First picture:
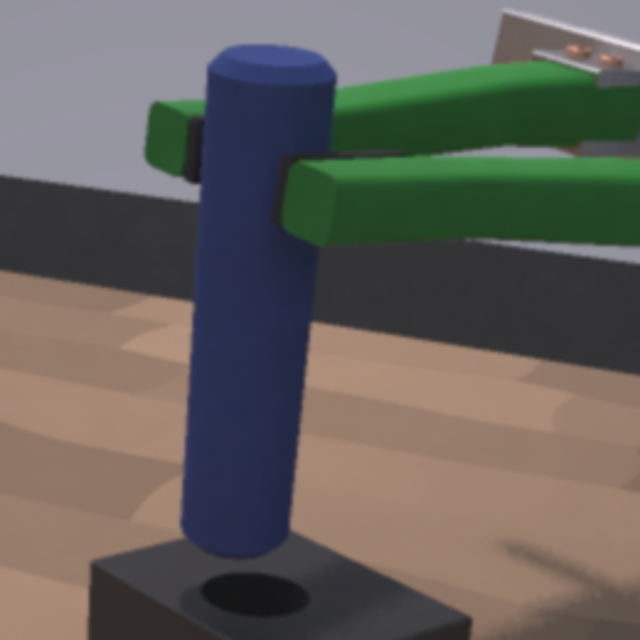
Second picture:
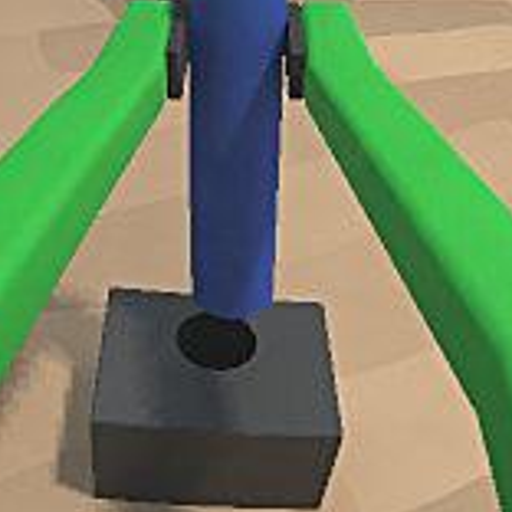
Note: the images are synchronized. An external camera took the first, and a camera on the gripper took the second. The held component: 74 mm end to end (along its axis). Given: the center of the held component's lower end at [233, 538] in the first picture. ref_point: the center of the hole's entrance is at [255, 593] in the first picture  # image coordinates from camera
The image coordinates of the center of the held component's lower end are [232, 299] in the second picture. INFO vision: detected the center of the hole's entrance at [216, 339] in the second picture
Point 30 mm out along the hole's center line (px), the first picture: [271, 415]
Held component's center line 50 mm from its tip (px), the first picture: [259, 230]
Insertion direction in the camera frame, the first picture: [-0.07, 0.91, 0.41]
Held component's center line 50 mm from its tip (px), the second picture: [235, 80]
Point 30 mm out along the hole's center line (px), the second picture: [230, 233]
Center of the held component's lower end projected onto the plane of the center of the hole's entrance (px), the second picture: [228, 330]
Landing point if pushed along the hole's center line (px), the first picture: [229, 592]
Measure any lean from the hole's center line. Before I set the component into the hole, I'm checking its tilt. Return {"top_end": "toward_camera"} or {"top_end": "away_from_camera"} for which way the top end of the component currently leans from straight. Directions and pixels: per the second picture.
{"top_end": "away_from_camera"}
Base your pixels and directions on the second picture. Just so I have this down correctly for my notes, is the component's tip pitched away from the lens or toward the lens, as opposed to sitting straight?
Toward
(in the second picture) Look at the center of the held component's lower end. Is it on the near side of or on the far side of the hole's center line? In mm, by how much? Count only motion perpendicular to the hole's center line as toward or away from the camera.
Far side, 3.5 mm
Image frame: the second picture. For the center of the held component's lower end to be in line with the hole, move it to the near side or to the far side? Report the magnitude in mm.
Near side, 3.5 mm
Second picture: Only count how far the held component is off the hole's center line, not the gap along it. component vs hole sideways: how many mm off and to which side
2.2 mm, right
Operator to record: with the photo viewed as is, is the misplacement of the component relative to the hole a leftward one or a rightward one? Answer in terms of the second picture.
Rightward
